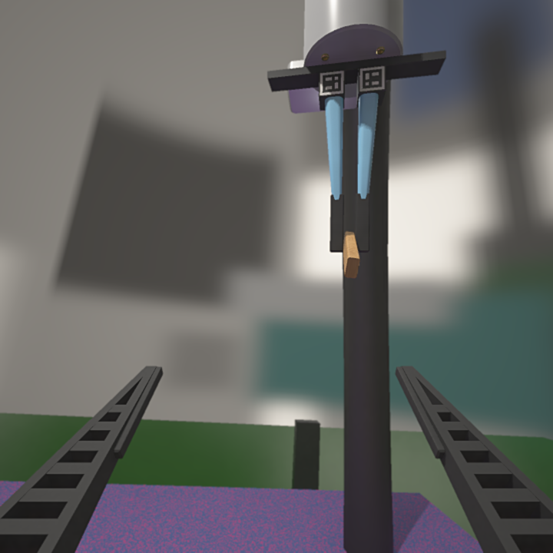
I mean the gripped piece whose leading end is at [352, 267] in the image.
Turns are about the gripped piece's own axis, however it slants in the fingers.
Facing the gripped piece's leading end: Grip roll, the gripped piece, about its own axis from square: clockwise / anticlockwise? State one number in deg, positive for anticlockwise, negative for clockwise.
-7.9
